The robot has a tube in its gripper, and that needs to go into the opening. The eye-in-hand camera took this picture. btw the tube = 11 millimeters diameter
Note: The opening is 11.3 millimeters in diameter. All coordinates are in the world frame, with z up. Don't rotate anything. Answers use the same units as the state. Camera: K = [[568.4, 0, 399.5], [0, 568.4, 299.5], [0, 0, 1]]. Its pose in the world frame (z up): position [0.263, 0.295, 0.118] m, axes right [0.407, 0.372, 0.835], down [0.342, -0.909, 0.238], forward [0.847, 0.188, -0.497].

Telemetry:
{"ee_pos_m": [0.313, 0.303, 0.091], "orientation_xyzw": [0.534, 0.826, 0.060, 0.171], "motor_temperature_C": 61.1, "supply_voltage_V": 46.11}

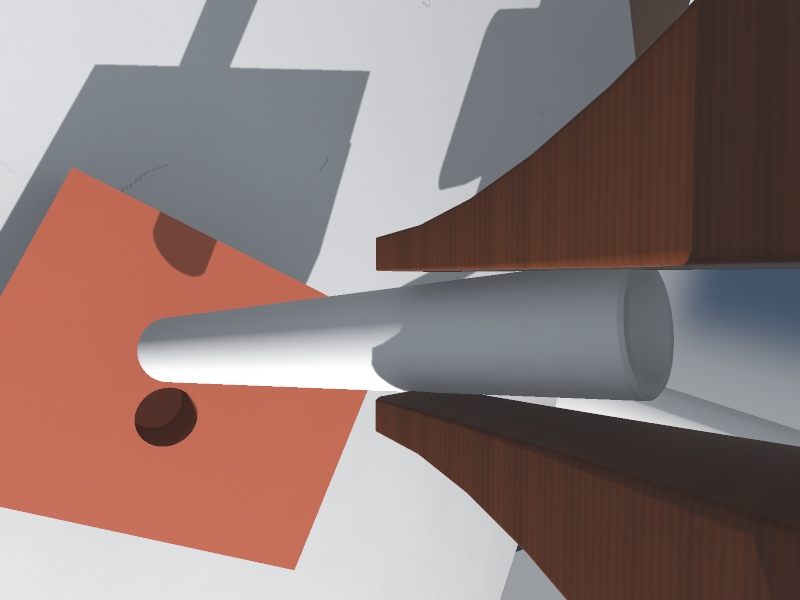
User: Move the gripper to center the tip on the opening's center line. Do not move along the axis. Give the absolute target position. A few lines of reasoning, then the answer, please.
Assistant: Now at [0.313, 0.303, 0.091]
Move by [0.006, -0.012, 0.004]
x: 0.313 + 0.006 = 0.319
y: 0.303 - 0.012 = 0.291
z: 0.091 + 0.004 = 0.095
Answer: [0.319, 0.291, 0.095]
